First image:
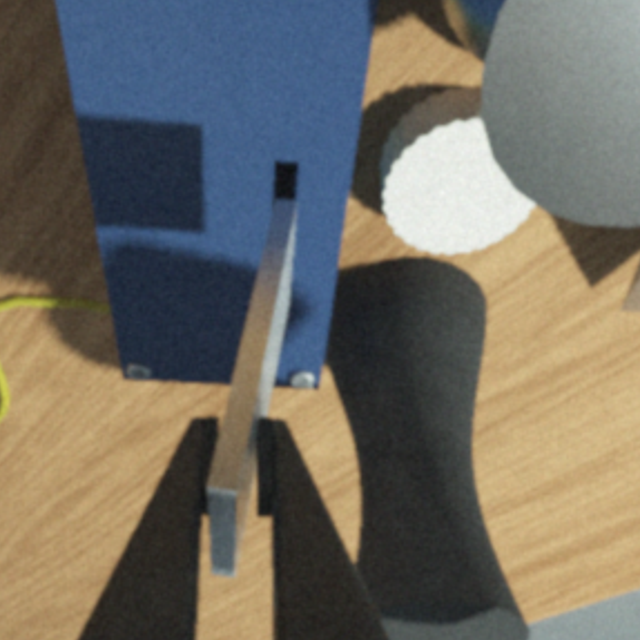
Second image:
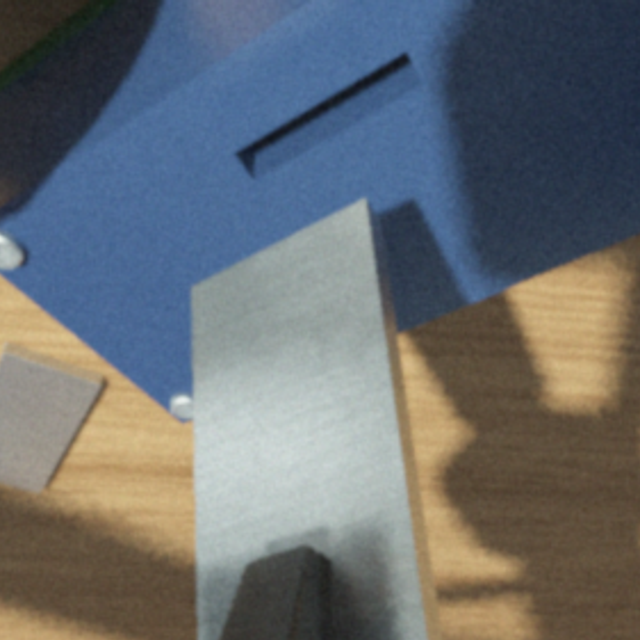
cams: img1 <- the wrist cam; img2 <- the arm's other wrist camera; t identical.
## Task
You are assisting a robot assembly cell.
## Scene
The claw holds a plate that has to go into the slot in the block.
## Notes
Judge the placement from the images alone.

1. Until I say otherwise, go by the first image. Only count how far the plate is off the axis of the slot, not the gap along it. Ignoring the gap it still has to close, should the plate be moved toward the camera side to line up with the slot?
No

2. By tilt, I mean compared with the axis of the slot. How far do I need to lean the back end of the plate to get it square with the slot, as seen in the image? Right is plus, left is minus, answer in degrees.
6.8°

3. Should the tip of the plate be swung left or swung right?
It should be swung left.

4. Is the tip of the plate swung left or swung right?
It's swung right.
